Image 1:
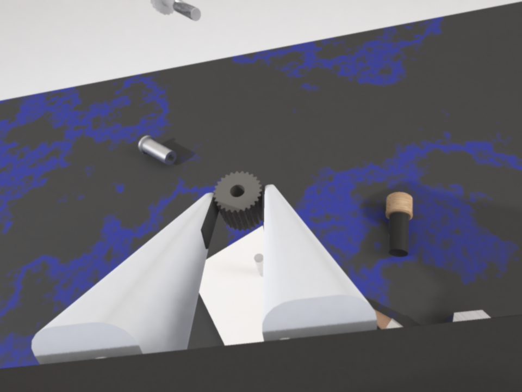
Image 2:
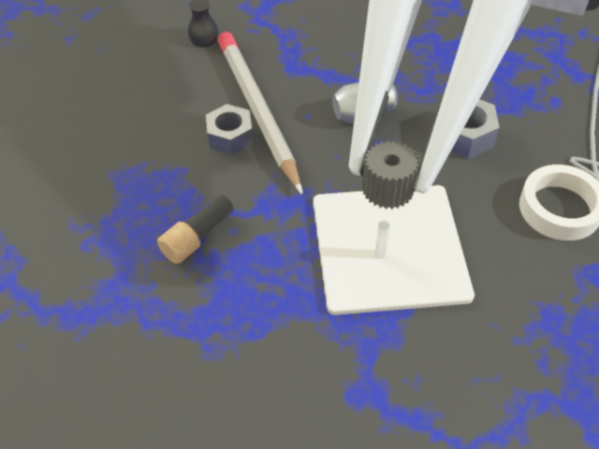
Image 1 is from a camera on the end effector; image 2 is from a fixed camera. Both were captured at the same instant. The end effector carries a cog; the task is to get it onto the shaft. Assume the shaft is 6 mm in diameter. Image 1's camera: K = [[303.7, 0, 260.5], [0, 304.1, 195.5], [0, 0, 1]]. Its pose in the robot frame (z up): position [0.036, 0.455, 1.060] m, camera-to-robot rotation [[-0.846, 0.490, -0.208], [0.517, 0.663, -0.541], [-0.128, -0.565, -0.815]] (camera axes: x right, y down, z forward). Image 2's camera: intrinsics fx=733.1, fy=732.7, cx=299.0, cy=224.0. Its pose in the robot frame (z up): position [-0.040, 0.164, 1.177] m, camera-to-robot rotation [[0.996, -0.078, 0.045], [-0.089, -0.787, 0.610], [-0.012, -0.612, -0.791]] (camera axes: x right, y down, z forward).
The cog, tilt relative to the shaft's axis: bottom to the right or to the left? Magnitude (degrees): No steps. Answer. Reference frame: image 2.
0 degrees

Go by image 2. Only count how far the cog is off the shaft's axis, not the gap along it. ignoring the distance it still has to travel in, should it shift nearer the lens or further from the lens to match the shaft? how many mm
further from the lens, 9.9 mm

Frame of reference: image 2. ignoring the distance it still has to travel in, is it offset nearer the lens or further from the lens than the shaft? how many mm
nearer the lens, 9.9 mm
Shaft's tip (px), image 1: (258, 257)
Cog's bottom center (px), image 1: (244, 211)
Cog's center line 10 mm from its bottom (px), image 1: (240, 200)
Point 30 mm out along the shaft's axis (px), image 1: (251, 234)
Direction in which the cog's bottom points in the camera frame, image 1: [0.12, 0.54, 0.83]
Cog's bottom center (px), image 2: (387, 190)
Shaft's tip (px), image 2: (384, 225)
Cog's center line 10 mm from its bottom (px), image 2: (390, 174)
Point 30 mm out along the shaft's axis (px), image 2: (389, 185)
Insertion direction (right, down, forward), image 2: [0.01, 0.61, 0.79]
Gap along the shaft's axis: 38.2 mm
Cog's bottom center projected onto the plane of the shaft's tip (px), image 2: (381, 241)
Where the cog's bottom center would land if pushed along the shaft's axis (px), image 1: (254, 243)
